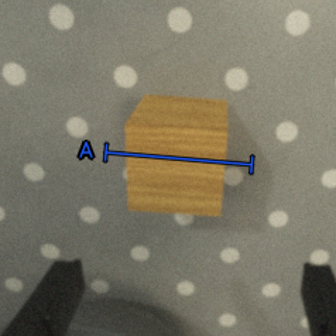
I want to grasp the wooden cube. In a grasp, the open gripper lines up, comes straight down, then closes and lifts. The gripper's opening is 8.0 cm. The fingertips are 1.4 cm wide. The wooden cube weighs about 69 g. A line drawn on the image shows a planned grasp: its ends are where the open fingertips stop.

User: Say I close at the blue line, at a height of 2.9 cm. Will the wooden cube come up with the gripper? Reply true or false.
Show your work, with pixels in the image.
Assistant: Open fingertips: (105, 152) and (251, 164)
Way in: clear.
The fingers overlap it by 1.9 cm from their tips.
Width at the pads: 4.8 cm
Once gripped, the pads press on it head-on.
Weight: about 69 g
Center of mass: (180, 151), 0.2 cm horizontally from the middle of where it's gripped
The pads can hold that.
Answer: true
